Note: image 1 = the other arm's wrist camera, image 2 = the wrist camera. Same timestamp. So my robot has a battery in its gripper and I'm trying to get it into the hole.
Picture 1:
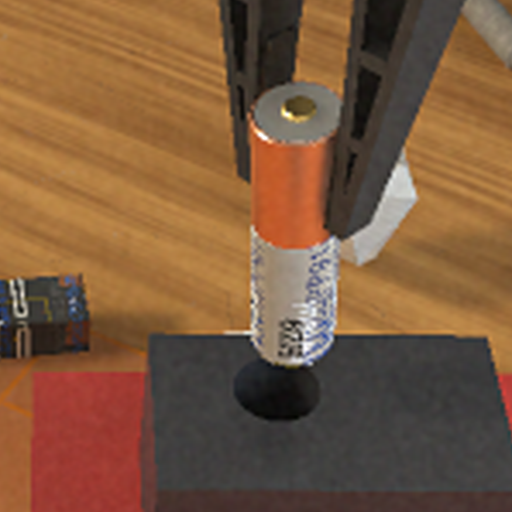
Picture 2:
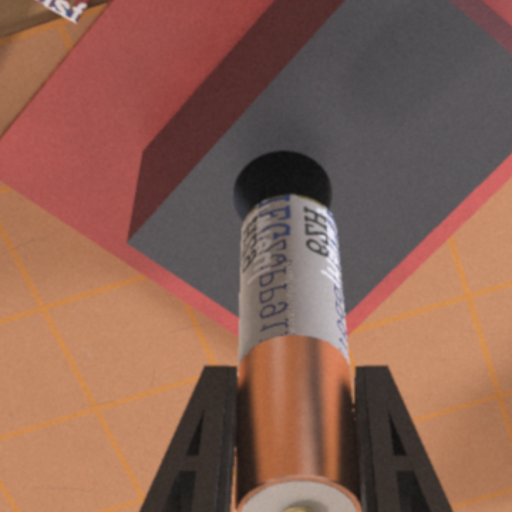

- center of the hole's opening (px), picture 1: (277, 389)
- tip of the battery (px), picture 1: (292, 336)
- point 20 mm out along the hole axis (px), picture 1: (288, 328)
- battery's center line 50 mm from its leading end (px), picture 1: (297, 171)
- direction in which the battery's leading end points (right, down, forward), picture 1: [0.12, 0.55, 0.83]
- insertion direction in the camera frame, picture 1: [-0.01, 0.61, 0.79]
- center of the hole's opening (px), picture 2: (282, 194)
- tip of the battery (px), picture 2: (289, 232)
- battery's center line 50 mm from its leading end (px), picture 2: (296, 436)
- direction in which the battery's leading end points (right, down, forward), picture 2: [-0.03, -0.55, 0.84]
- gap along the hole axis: 17.2 mm
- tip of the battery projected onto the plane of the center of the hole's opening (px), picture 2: (285, 189)
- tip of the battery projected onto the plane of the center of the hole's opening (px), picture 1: (282, 387)
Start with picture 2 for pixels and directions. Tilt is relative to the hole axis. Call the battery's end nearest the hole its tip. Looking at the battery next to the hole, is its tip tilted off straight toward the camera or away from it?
Its tip is tilted off toward the camera.
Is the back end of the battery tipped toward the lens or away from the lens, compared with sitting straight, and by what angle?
Away from the lens, 8°
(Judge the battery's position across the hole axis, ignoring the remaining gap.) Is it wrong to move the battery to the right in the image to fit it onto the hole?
Yes
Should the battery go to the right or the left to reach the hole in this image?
The left
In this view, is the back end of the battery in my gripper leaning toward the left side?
Yes
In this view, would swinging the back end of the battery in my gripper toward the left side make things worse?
Yes
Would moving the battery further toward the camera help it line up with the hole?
No
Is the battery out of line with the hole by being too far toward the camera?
Yes
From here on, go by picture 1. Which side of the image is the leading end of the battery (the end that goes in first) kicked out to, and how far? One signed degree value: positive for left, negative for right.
-6°
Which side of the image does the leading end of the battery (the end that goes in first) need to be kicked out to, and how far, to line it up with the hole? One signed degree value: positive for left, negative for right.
6°
